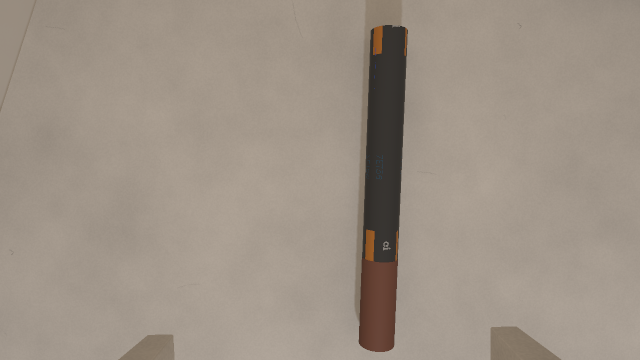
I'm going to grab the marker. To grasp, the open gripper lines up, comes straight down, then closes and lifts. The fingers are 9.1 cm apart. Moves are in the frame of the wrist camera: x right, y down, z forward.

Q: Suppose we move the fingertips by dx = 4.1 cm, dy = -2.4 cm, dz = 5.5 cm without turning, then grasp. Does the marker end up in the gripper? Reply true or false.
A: false

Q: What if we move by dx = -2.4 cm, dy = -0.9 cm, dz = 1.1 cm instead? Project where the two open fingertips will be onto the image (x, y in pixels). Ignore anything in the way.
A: [115, 318] and [399, 311]

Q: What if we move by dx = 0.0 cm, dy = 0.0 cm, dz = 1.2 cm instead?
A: [189, 344] and [473, 337]
